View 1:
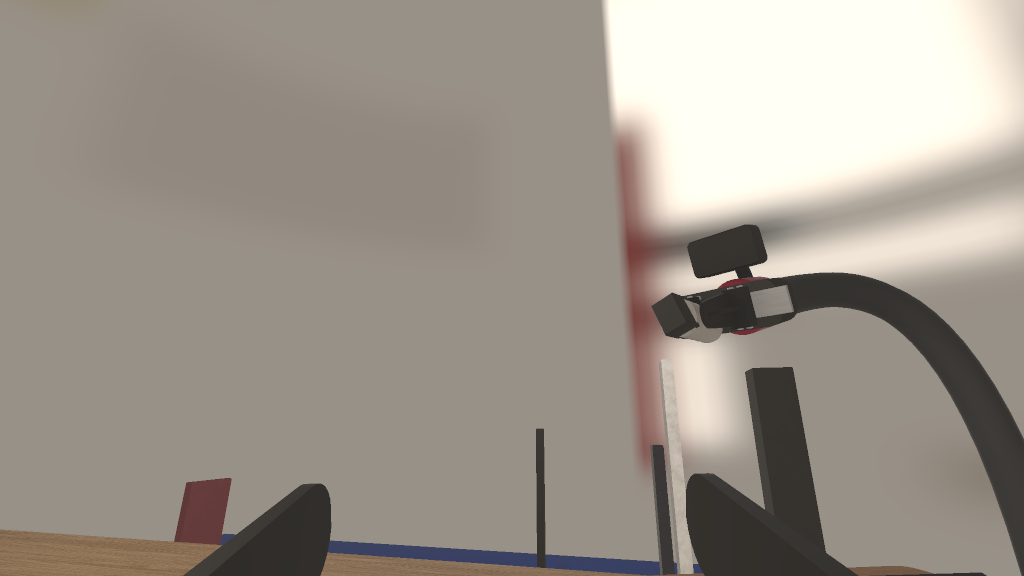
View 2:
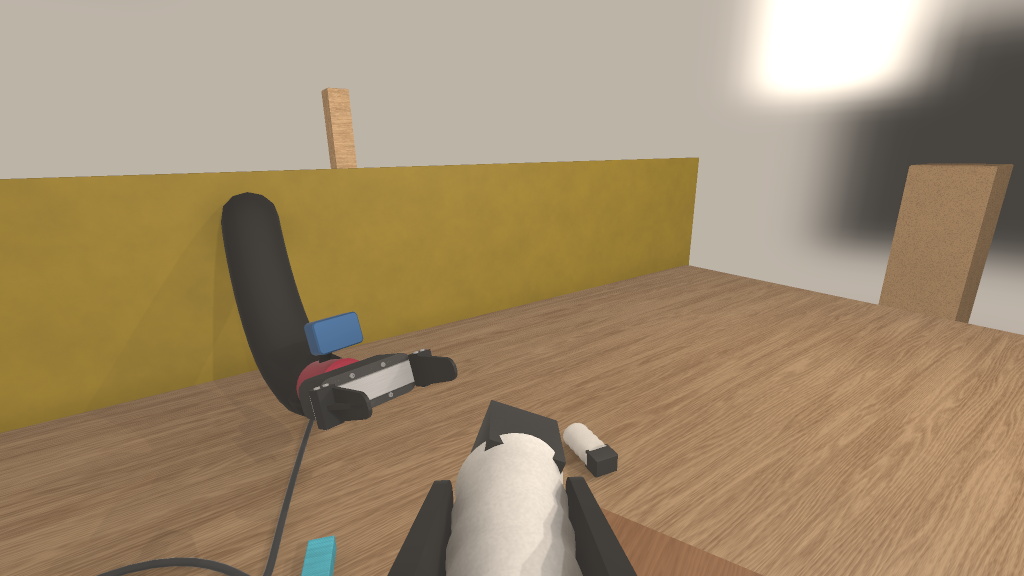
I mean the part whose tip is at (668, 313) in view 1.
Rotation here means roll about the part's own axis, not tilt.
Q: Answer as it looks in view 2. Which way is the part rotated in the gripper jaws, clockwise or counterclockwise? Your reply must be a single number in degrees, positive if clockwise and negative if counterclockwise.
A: 21
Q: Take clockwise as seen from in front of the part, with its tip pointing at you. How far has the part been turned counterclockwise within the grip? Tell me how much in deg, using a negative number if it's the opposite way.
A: 21
